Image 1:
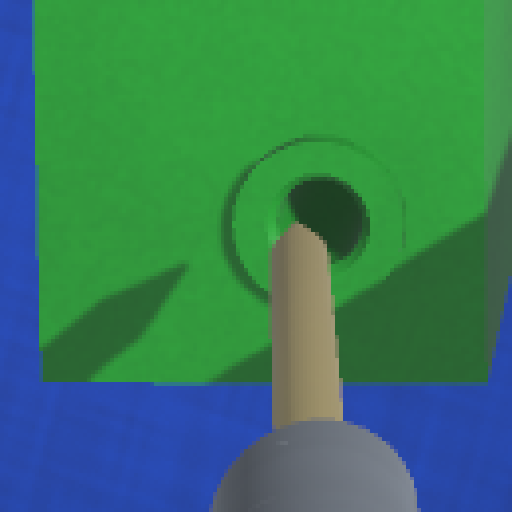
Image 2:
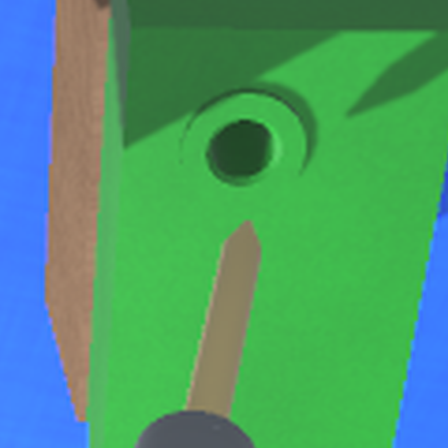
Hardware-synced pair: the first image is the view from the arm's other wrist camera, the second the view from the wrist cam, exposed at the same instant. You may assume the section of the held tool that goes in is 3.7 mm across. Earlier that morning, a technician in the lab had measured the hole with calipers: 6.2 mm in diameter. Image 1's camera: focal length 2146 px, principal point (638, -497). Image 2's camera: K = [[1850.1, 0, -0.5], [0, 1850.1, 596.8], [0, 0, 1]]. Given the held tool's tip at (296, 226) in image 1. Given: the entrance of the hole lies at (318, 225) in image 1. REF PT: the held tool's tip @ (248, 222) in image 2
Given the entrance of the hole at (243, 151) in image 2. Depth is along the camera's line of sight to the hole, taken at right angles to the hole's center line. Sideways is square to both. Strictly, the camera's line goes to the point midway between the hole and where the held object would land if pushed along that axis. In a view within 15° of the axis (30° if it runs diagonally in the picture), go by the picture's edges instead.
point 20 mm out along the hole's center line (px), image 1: (260, 351)
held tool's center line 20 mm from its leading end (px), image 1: (304, 353)
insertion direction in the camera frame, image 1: [0.03, -0.05, 1.00]
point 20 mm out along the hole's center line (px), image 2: (266, 255)
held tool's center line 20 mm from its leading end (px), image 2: (224, 333)
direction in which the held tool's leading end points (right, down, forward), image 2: [0.21, -0.64, 0.74]
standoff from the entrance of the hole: 8.2 mm
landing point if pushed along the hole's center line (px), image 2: (239, 181)
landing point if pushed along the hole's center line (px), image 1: (318, 181)
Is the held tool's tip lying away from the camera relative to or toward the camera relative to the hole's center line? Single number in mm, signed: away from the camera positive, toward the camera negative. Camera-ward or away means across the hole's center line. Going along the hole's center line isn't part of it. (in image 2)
+3.0
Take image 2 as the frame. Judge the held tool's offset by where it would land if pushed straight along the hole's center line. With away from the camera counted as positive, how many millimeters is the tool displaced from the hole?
3.0 mm
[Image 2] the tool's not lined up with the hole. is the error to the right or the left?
to the left
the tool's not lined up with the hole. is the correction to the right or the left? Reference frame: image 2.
to the right
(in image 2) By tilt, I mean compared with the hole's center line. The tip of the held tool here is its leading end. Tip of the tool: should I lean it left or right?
Left.
